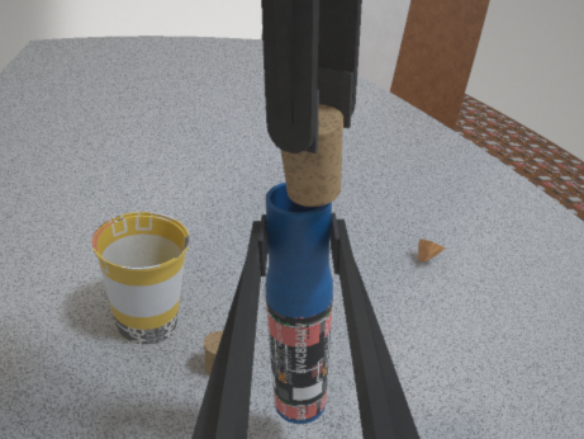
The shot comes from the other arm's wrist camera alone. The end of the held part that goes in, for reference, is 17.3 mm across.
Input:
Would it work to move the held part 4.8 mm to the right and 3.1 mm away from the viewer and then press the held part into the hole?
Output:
No. That move goes the wrong way. Tilt the held part's tail end 4° to the right and 7° away from the viewer, pivoting on its leading end. Shift the held part 4.8 mm to the left and 3.1 mm away from the viewer. Then guide it straight in.
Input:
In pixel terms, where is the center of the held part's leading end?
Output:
[314, 189]
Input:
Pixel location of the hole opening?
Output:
[298, 196]
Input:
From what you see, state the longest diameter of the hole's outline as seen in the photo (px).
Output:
57
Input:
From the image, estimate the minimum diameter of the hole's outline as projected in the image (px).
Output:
30
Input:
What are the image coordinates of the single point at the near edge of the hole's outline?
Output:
[298, 212]
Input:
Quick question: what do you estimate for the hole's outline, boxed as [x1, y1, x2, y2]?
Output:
[270, 182, 327, 212]
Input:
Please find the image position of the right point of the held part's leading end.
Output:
[341, 188]
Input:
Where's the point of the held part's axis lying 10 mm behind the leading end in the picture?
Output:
[312, 161]
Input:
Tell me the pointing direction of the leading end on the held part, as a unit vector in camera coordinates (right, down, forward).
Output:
[0.06, 0.73, 0.68]
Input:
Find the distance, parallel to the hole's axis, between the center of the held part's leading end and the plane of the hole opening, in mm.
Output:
4.6 mm
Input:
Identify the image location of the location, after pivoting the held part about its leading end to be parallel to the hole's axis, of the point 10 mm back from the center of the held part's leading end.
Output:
[314, 159]
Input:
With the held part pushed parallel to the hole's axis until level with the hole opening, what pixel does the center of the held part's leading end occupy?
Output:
[313, 202]
